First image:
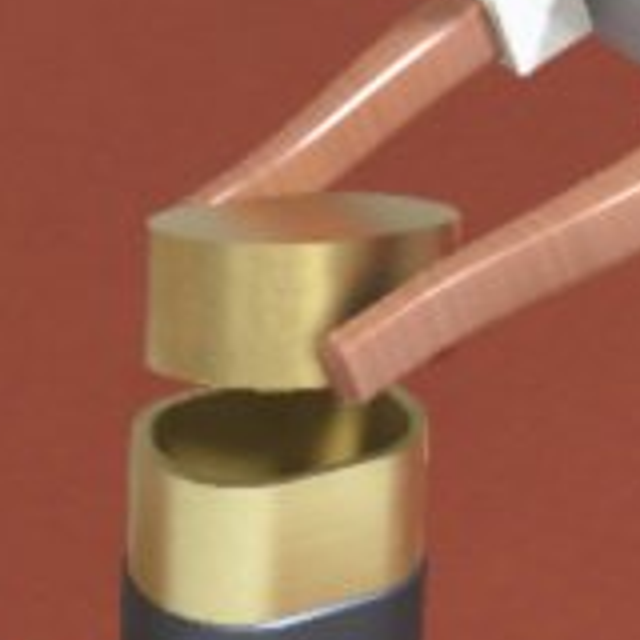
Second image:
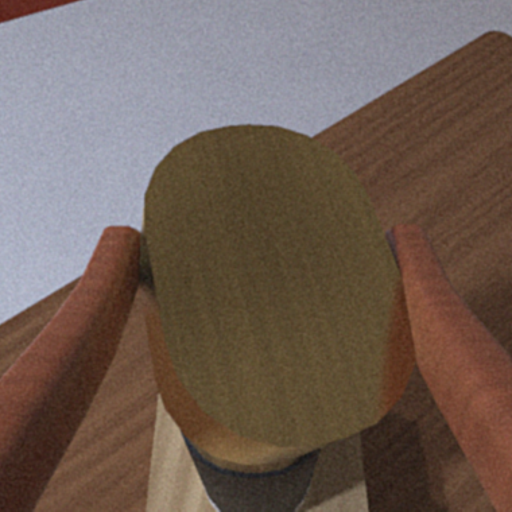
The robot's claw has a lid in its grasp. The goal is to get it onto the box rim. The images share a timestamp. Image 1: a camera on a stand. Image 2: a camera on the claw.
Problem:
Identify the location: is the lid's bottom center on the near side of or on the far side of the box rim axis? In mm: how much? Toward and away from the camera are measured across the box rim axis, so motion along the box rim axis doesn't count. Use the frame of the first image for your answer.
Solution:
Far side, 1.7 mm

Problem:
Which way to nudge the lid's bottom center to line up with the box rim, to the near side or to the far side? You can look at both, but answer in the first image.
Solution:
Near side

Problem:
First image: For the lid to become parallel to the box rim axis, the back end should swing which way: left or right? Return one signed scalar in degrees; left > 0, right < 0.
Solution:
-1.4

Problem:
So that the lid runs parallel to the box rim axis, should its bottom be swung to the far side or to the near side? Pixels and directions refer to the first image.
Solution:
Far side

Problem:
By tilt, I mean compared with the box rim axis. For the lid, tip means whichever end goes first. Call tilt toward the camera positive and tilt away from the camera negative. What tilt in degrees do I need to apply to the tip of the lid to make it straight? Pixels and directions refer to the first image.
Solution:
-14.8°

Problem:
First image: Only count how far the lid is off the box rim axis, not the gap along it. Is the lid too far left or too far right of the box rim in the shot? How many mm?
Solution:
Right, 3.1 mm

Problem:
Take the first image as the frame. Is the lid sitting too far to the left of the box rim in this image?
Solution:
No

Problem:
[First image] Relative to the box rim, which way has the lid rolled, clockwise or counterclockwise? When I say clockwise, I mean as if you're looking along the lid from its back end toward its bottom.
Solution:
Counterclockwise

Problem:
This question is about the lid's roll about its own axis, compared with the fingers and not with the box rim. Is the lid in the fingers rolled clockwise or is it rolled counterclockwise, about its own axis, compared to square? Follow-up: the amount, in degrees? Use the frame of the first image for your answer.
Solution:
Counterclockwise, 14.8 degrees
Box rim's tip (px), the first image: [281, 425]
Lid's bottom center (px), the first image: [302, 355]
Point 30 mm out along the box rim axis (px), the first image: [287, 261]
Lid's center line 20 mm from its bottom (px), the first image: [304, 236]
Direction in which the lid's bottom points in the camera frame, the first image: [-0.02, 0.99, 0.11]
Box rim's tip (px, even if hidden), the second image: [251, 320]
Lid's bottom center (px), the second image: [248, 309]
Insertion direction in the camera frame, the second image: [0.03, 0.61, 0.79]
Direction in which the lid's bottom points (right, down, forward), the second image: [-0.20, 0.50, 0.84]
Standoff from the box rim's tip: 12.1 mm
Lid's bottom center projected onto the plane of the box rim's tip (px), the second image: [250, 335]
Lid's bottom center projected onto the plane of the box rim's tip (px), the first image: [299, 421]
